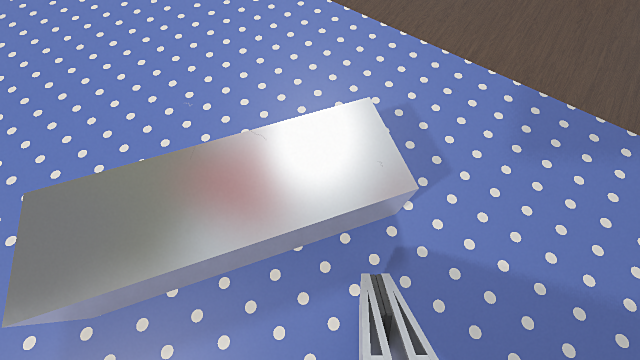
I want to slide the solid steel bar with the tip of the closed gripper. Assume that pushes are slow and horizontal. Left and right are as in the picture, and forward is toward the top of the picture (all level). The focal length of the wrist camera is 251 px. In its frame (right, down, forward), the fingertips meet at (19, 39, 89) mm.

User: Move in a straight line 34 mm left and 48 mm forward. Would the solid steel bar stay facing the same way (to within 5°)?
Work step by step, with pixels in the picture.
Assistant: The push goes from (373, 290) to (286, 170).
In the picture, it goes mostly up.
The center of mass is at (234, 204).
The push's line passes right of the center of mass.
Pushing up, right of the center of mass, turns it counterclockwise.
Answer: No.
